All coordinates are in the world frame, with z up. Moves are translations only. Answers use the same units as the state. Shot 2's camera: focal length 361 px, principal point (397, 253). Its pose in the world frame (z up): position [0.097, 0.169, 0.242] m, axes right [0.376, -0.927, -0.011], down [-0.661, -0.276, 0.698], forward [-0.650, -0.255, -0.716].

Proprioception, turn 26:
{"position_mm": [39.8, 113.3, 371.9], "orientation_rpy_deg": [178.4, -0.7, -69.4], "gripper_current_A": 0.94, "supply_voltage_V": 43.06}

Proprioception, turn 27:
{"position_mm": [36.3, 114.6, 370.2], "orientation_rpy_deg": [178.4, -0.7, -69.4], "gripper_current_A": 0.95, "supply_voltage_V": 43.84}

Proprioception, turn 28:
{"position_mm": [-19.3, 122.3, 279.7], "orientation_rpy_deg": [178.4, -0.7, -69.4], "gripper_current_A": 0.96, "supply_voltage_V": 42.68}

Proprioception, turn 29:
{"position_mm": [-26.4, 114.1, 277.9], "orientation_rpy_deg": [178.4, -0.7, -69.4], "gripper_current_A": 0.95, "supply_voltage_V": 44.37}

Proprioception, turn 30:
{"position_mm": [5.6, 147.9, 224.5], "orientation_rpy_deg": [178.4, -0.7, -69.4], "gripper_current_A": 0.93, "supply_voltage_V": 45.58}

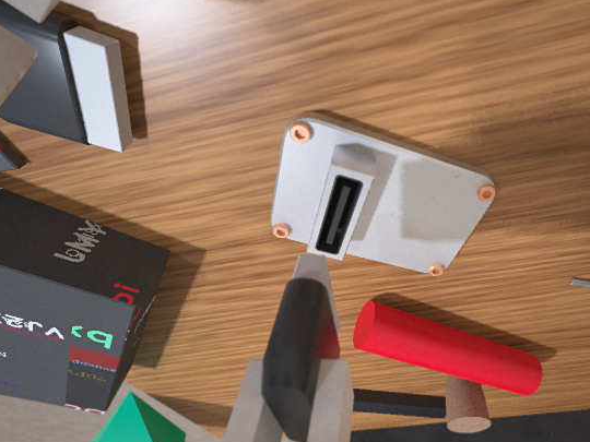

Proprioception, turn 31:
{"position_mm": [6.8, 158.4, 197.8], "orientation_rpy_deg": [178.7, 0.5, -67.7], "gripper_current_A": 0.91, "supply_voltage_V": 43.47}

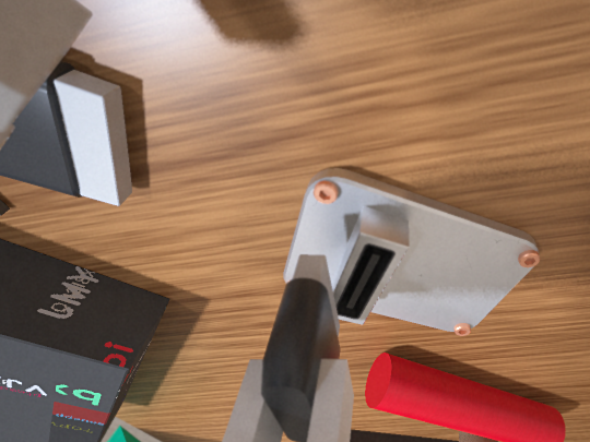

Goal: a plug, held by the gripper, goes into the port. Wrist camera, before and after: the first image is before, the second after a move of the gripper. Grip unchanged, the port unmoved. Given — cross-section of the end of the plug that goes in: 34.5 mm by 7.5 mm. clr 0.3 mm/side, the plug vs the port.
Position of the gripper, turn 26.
[39.8, 113.3, 371.9]
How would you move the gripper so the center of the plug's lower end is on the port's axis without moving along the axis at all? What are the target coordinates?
[10.5, 147.0, 197.8]
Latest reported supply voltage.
43.47 V
